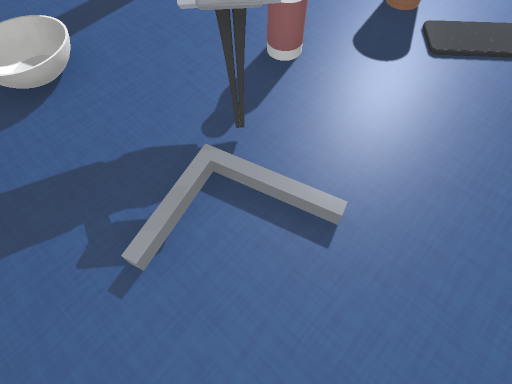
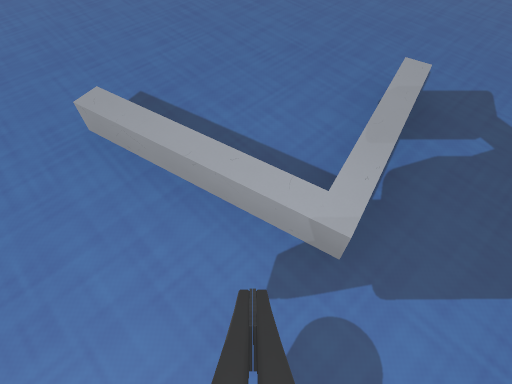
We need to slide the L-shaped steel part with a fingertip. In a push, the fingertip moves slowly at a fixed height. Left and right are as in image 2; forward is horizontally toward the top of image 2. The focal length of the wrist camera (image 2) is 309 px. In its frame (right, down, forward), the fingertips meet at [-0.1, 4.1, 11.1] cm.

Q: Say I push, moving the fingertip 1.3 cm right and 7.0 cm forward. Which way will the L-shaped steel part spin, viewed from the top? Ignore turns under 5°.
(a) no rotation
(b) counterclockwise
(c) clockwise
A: a

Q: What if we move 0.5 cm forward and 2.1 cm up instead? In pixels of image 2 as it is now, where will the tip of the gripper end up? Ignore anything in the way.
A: [252, 271]

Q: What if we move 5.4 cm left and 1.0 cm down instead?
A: [111, 313]
